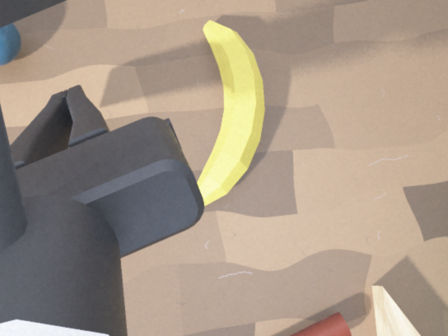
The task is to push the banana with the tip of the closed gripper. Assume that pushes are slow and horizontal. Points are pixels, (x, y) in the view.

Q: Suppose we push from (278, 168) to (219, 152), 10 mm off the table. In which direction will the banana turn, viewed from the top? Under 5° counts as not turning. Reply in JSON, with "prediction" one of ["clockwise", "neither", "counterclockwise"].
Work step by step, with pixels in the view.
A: In the view, it goes mostly left.
The center of mass is at (234, 108).
The push's line passes below the center of mass.
Pushing left, below the center of mass, turns it clockwise.
Answer: {"prediction": "clockwise"}
